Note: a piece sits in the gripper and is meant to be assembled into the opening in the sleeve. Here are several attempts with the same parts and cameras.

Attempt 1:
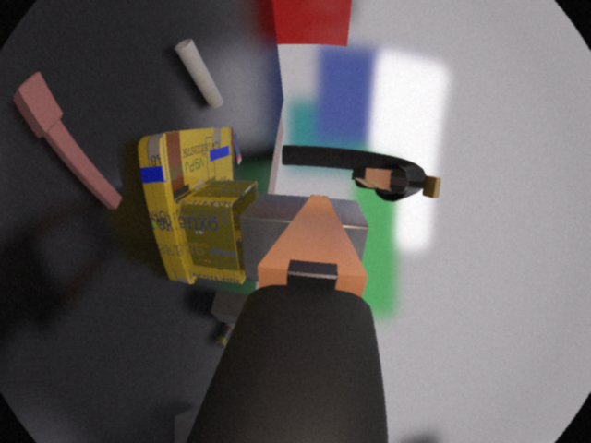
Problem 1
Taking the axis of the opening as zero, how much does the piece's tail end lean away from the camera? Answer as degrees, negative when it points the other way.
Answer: -2
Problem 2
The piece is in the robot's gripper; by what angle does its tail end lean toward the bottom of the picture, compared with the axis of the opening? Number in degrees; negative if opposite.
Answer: 2
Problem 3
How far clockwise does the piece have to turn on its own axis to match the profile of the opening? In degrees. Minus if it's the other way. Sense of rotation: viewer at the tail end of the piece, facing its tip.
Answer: -1
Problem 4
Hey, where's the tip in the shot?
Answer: (253, 233)

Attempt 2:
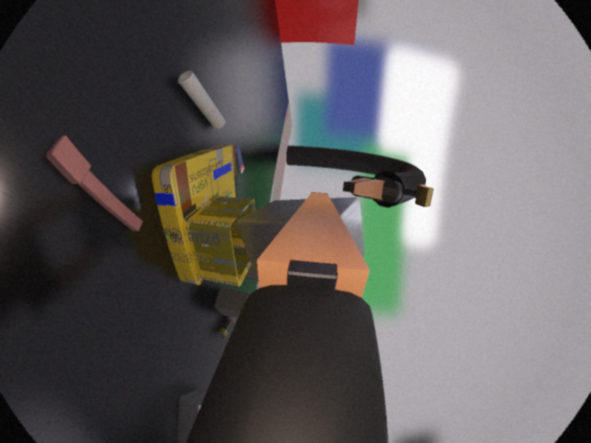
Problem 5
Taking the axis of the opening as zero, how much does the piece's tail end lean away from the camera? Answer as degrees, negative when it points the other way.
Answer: -29
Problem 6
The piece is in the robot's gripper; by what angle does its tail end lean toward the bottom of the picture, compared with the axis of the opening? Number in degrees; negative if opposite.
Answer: 0
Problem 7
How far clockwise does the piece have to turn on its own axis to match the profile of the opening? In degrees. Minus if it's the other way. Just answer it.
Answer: -2
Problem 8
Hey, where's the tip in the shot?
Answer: (265, 236)

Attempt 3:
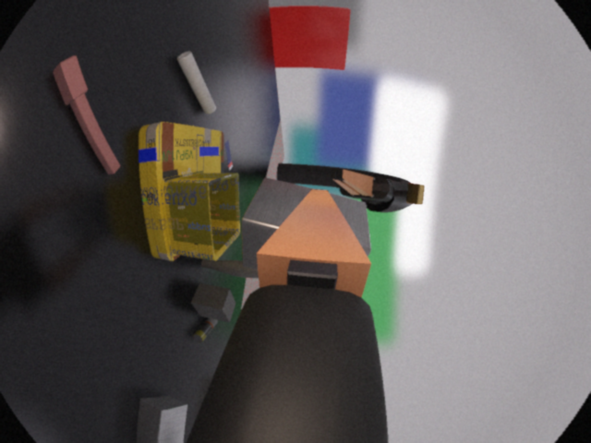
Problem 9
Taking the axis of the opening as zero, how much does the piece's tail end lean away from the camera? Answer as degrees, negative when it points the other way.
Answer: 4
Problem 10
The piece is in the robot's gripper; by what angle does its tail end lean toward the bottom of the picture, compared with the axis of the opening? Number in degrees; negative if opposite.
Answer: 10
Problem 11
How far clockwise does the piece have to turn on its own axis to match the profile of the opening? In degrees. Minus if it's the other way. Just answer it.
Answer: 24
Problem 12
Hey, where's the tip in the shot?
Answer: (253, 221)

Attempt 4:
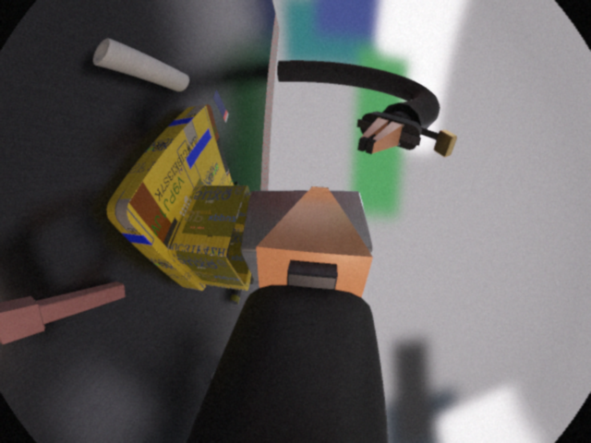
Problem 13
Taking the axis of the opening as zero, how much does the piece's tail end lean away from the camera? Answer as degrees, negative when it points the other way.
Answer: 3
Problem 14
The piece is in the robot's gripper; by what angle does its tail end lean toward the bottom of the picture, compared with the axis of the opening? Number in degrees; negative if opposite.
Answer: -3
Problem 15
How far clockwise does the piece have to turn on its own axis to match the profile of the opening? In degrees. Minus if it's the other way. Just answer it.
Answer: 0
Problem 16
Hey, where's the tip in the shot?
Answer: (252, 237)

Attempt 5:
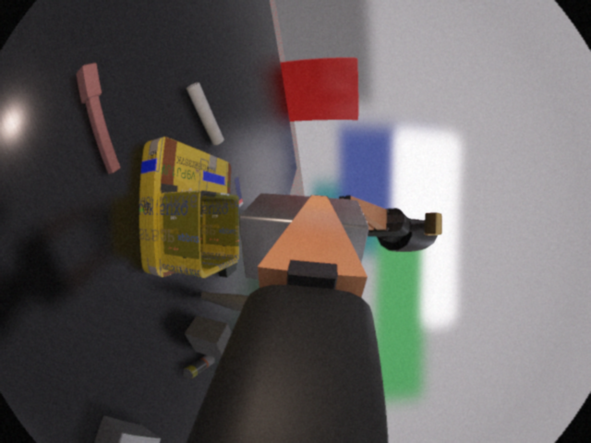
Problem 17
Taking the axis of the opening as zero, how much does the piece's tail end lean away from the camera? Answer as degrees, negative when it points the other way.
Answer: 6
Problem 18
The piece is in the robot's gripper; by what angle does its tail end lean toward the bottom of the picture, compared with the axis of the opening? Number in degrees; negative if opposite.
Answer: 3
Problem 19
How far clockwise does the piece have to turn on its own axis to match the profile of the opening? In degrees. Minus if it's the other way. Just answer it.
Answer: 21
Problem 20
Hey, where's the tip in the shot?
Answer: (253, 233)

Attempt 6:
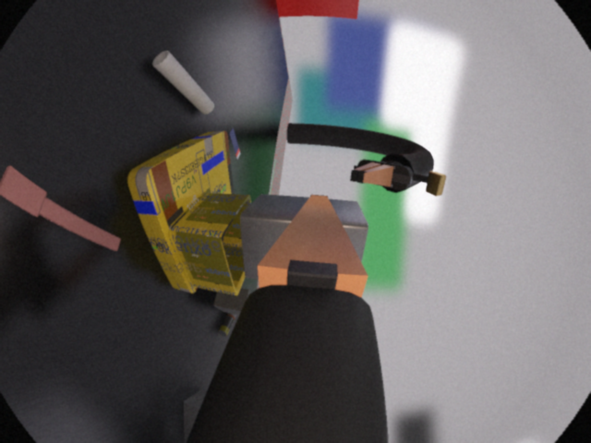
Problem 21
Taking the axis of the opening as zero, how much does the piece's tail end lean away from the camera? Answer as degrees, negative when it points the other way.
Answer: 0
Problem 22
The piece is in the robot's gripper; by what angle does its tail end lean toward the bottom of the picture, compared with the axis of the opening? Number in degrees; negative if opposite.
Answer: 0
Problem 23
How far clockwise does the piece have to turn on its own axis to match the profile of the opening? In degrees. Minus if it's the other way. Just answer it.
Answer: -11
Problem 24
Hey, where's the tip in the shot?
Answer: (253, 233)
